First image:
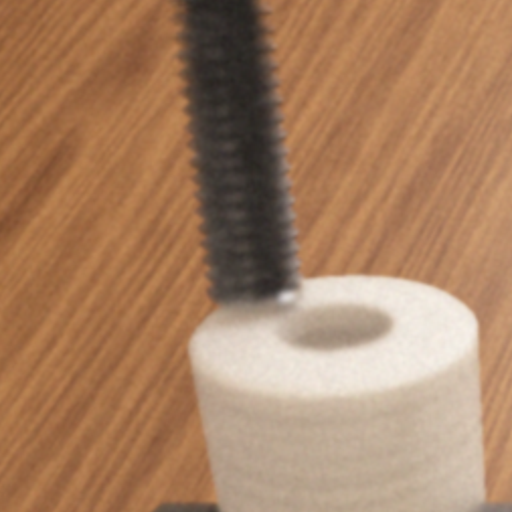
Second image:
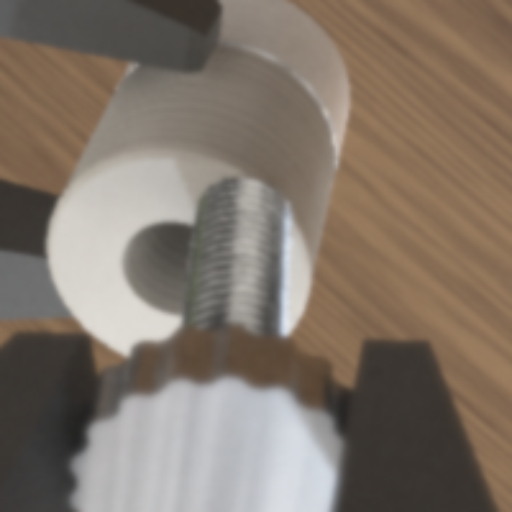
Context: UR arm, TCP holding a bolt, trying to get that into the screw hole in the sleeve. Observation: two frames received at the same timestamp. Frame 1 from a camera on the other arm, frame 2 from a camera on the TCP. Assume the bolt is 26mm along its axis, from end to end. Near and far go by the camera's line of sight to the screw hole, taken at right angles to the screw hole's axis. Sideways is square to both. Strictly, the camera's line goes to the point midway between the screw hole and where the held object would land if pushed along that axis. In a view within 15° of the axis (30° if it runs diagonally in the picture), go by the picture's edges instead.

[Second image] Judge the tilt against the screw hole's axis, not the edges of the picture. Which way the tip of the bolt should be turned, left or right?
It should be turned to the right.
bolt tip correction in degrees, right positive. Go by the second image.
6
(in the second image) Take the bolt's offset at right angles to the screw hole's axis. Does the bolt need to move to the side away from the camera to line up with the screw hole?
Yes
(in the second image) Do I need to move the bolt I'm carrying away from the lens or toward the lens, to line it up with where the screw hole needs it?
I need to move it away from the lens.
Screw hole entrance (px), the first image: (334, 326)
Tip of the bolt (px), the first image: (256, 296)
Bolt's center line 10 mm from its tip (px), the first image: (236, 128)
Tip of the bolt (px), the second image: (243, 214)
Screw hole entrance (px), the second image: (178, 270)
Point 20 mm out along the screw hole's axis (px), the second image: (108, 466)
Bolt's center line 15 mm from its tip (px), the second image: (231, 356)
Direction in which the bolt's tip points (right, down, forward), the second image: [-0.10, -0.61, 0.79]
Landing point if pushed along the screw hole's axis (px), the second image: (244, 210)
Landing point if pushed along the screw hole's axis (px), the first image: (257, 303)
